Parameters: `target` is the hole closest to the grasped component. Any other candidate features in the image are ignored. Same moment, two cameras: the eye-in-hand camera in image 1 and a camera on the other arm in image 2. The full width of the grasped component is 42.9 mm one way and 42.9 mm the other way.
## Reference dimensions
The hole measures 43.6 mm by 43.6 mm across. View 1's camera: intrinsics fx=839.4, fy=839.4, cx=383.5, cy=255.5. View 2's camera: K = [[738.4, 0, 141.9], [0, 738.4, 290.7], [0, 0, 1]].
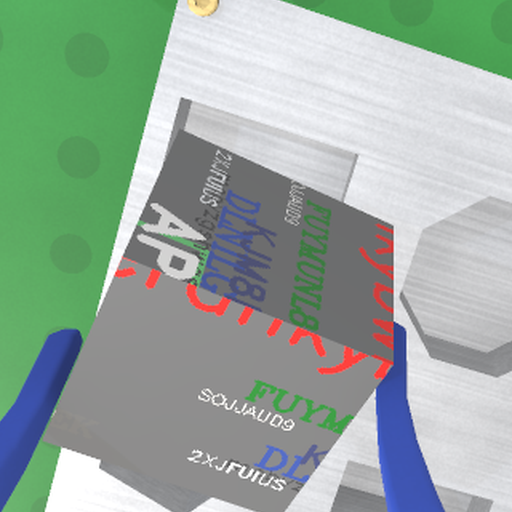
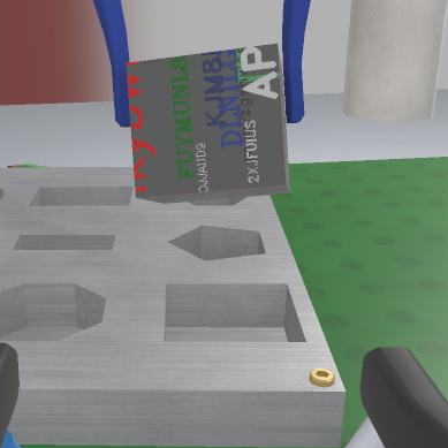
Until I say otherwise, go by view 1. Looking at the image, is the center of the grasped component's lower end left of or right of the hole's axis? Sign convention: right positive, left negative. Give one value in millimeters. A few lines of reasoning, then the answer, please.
Leading end at (245, 261), hole at (245, 212)
Gap along the axis ≈ 39.9 mm
Pushed straight in, it lands at (265, 218)
Its miss has a component of 19.6 px right
Scale that way ≈ 4.15 px/mm
Offset = 19.6 / 4.15 = 4.7 mm
So: 4.7
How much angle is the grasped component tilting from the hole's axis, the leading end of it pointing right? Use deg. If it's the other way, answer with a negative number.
3
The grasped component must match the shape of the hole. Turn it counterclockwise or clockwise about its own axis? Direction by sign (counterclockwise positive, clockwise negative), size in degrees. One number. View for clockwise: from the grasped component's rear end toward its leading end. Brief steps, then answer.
Across its leading end, its midline runs from (140, 217) to (342, 302)
Matched to the hole, that would run from (136, 232) to (349, 289)
So it's rolled about 10° clockwise
So: 10
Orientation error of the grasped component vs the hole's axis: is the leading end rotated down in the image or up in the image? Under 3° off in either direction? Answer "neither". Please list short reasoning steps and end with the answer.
Leading end at (245, 261)
30 mm back along its center line: (219, 367)
If it were straight, that would be at (222, 309)
The difference has a component of 61.9 px down in the image
At about 5.73 px/mm, that's 61.9 / 5.73 = 10.8 mm
Its rear end leans asin(10.8 / 30) = 21° that way, so its leading end points up in the image
So: up
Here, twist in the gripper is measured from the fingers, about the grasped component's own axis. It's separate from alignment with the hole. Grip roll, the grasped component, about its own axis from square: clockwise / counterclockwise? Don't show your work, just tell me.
clockwise
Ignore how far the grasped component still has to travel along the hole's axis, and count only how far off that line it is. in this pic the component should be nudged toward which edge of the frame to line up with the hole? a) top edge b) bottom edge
a
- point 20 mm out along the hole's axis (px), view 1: (234, 230)
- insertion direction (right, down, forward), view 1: [-0.04, -0.25, 0.97]
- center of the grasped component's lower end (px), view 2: (218, 195)
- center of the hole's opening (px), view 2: (230, 310)
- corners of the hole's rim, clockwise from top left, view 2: (165, 283), (287, 284), (306, 342), (164, 341)
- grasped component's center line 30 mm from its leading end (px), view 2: (212, 98)
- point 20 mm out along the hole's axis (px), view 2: (232, 254)
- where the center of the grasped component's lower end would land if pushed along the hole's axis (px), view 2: (215, 310)
